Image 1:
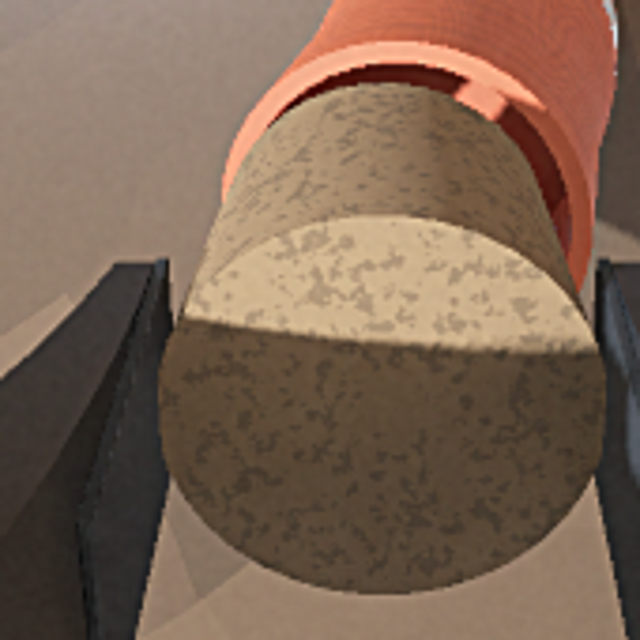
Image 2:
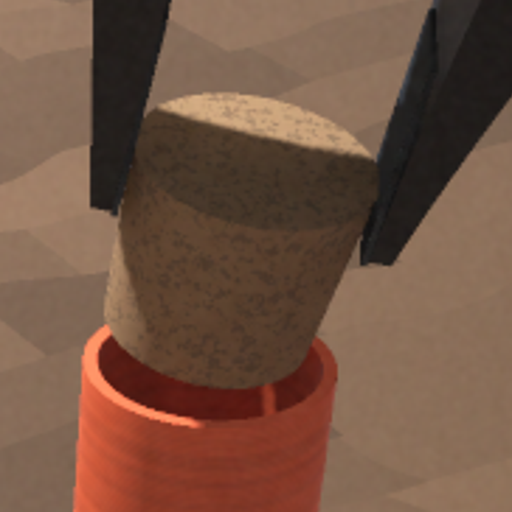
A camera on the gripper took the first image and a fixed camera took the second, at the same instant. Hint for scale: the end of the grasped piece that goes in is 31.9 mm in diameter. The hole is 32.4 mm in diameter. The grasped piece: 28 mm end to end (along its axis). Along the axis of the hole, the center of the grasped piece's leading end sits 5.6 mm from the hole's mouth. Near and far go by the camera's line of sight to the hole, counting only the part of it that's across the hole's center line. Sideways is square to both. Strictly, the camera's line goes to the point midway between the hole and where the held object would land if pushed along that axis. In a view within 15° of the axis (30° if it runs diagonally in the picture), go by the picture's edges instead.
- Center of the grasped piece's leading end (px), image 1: [384, 230]
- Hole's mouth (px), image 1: [403, 222]
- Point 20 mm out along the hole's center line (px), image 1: [367, 312]
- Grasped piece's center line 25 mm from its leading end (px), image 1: [382, 389]
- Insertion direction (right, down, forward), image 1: [0.16, -0.26, 0.95]
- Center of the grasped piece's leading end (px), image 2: [205, 324]
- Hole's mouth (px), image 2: [208, 362]
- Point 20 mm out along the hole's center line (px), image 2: [221, 240]
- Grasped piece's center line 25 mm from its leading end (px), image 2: [249, 180]
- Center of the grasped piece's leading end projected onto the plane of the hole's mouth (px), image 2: [202, 357]
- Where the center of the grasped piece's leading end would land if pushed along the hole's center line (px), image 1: [394, 208]
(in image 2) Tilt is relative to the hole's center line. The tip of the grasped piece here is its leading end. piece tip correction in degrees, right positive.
9.2
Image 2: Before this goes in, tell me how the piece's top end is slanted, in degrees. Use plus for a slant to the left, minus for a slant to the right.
-9.2°
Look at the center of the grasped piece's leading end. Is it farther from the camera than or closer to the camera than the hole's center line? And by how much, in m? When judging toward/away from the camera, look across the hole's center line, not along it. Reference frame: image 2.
Farther, 0.0014 m
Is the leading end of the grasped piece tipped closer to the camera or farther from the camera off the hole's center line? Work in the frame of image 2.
Farther
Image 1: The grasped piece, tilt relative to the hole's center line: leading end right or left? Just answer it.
Left
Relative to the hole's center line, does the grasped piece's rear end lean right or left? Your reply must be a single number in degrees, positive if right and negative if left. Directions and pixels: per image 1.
10.8
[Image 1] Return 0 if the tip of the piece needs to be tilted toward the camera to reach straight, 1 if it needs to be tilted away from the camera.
1
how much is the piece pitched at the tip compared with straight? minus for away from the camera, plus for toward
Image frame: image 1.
+2.7°
